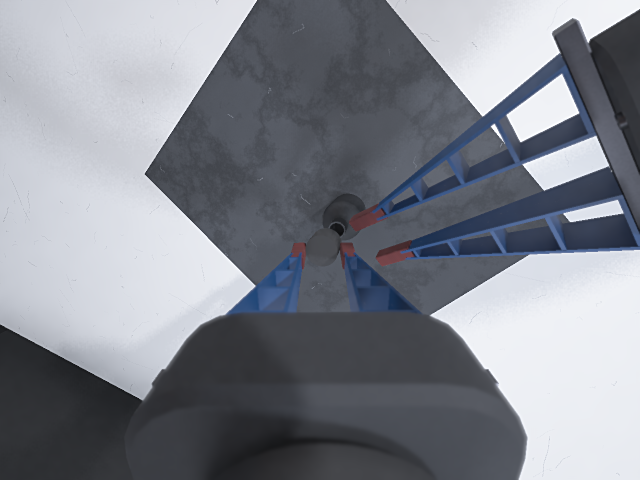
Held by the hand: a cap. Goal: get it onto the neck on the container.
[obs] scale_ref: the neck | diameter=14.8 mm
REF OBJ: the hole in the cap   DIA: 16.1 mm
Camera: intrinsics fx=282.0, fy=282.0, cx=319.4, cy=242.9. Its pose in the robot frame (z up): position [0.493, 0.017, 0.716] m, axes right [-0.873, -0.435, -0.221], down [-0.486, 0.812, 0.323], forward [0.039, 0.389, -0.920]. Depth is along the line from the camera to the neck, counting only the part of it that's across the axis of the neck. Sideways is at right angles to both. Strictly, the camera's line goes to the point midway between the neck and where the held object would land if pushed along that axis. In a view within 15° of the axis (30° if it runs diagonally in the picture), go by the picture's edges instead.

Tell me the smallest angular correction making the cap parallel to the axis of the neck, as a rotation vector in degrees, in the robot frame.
[0, 0, 0]
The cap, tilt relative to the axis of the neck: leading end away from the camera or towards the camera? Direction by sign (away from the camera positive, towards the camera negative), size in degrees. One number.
0
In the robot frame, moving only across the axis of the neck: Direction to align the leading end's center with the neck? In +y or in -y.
+y
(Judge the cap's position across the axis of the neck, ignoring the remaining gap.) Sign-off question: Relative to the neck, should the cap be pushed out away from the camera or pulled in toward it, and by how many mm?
Out away from the camera, 2.9 mm
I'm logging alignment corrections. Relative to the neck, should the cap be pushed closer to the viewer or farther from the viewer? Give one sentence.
It should be pushed farther from the viewer.
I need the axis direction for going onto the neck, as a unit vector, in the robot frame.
[0.00, 0.00, -1.00]
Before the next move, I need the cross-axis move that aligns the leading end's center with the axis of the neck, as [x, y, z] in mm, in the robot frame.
[-1.5, 2.9, 0.0]
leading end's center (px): (326, 242)
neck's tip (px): (336, 230)
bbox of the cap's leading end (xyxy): [311, 228, 341, 256]
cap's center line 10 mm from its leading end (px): (323, 247)
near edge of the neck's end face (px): (341, 222)
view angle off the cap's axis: 22°
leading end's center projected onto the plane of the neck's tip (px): (336, 226)
